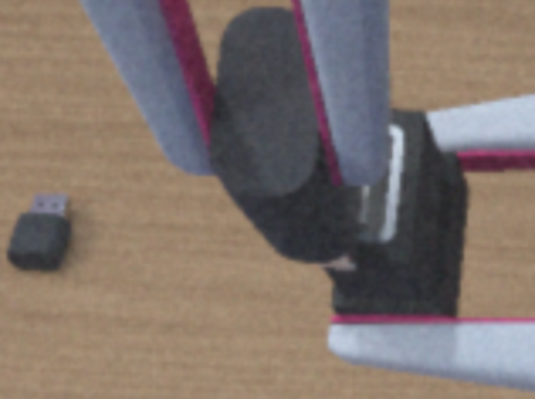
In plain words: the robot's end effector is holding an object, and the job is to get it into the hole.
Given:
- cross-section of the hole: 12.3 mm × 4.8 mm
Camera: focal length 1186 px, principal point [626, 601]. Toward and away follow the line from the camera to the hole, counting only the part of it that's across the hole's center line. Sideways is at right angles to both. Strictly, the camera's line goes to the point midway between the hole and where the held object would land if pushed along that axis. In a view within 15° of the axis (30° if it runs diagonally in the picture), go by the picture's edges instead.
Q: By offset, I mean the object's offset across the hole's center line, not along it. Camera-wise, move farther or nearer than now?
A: Farther

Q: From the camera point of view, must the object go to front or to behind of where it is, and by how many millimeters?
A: To behind, 2.7 mm

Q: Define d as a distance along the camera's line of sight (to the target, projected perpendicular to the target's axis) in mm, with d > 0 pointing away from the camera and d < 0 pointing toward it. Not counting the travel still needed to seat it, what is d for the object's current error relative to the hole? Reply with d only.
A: -2.7

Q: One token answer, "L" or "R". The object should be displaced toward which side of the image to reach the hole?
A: R

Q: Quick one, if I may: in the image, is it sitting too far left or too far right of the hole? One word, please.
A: left

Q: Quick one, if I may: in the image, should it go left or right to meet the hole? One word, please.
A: right

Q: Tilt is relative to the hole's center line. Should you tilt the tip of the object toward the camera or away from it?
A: toward

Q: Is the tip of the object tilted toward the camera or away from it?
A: away
